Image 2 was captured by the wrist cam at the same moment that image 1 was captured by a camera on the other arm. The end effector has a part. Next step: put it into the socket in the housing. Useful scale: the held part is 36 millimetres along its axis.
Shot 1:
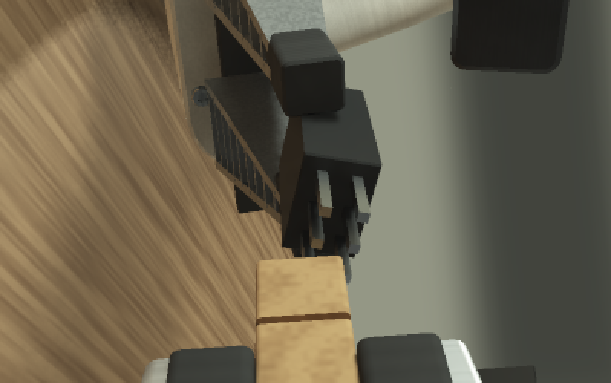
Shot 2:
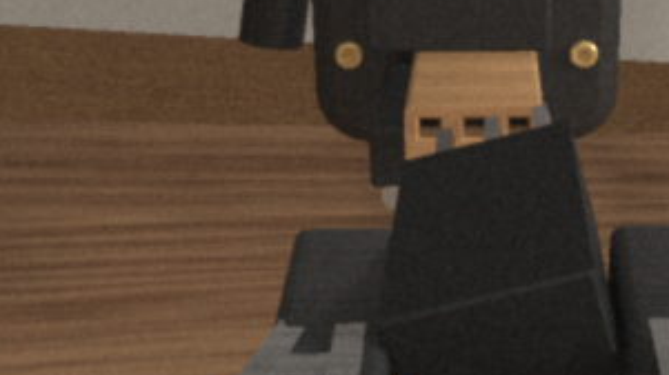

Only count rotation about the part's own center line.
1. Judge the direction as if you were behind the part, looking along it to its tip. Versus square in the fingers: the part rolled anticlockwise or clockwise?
Anticlockwise
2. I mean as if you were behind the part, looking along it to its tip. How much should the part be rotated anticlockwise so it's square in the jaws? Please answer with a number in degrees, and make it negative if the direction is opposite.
-15
